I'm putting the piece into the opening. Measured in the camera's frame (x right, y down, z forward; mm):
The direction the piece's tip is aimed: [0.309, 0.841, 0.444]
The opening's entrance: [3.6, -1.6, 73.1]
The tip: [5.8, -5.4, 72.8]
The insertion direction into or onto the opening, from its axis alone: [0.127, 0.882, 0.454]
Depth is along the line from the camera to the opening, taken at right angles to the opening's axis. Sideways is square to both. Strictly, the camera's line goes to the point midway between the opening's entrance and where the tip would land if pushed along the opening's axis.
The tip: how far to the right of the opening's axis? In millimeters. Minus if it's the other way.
2.6
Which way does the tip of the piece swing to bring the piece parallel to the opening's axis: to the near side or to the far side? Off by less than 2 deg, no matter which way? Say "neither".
neither
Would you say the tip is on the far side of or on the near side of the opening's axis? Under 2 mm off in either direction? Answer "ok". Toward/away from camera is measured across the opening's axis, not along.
ok
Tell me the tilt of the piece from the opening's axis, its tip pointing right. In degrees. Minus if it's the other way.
10.7
